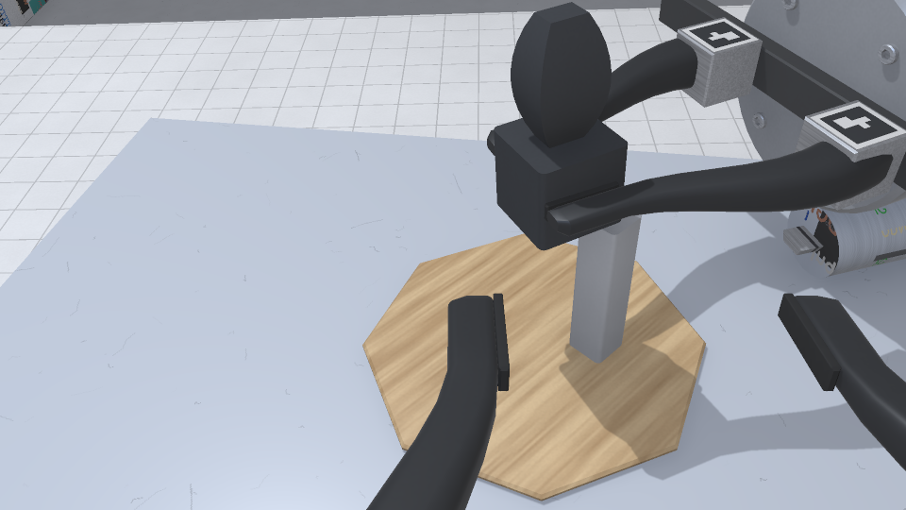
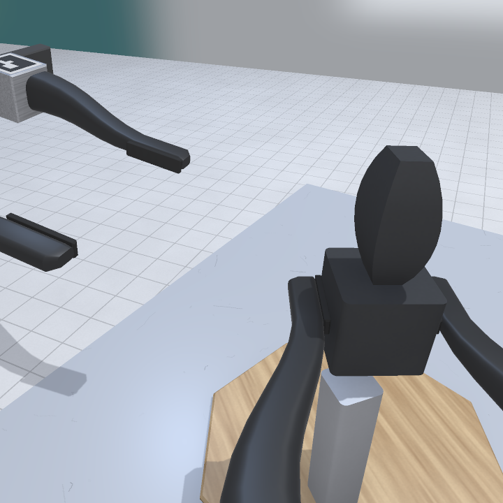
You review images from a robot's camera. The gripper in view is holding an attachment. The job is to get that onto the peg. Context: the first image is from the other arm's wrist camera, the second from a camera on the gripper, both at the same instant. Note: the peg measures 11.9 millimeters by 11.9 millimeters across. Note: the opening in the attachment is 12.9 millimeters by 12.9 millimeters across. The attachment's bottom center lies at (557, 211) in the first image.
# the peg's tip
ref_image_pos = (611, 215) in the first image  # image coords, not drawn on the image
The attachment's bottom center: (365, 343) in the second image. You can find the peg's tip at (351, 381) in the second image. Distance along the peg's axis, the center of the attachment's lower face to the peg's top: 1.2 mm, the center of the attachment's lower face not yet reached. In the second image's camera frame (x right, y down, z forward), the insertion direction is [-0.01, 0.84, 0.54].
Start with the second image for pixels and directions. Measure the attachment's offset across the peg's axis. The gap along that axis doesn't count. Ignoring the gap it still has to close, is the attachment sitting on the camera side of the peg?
No
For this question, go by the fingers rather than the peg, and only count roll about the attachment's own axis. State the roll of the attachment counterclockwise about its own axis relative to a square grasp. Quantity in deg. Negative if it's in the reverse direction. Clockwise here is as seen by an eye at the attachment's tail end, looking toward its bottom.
3
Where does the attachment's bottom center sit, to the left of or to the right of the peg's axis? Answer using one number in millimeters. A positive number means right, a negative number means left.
1.7
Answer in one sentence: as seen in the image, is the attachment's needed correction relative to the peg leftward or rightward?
Its needed correction is leftward.
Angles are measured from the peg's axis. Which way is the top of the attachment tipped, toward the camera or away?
away
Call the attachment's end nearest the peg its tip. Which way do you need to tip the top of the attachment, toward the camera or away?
toward
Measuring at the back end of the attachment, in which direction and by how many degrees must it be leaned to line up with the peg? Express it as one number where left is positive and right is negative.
+2°
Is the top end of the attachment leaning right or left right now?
Right
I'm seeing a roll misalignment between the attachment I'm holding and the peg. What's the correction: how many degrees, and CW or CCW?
17° CCW
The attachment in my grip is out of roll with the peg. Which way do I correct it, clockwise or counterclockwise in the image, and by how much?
Counterclockwise, by 17°.
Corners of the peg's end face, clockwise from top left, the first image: (577, 215), (607, 195), (644, 214), (615, 236)
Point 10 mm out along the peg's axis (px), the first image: (614, 183)
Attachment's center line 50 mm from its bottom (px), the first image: (561, 26)
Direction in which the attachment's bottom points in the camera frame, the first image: [0.07, 0.76, 0.65]
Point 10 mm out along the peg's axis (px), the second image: (356, 352)
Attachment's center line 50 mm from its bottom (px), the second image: (406, 167)
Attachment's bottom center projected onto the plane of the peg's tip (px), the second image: (365, 346)
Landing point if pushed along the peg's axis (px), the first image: (557, 215)
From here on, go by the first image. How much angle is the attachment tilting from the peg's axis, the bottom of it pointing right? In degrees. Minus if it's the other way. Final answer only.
2
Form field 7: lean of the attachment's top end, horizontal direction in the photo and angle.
Left, 2°
